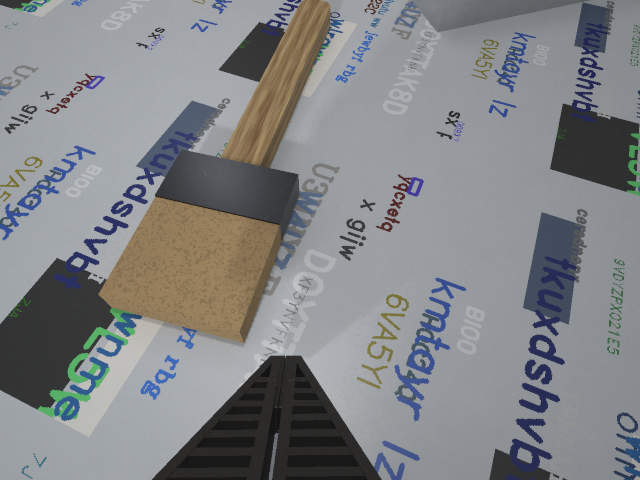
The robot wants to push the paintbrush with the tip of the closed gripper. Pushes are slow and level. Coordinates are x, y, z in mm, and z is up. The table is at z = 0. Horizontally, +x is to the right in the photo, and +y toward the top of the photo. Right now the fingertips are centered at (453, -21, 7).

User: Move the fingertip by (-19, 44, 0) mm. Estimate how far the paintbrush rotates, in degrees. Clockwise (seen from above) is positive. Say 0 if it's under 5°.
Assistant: 8

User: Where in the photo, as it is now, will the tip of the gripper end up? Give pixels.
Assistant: (242, 253)

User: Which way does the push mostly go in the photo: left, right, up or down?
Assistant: up
